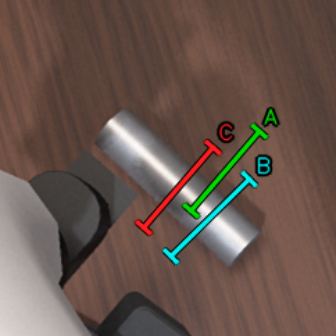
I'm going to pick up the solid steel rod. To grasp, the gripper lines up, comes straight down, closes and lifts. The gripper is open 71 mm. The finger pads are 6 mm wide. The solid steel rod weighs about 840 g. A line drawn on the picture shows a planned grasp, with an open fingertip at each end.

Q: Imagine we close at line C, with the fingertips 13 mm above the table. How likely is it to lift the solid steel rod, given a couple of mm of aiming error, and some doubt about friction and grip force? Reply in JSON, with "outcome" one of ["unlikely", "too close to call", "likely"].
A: {"outcome": "likely"}
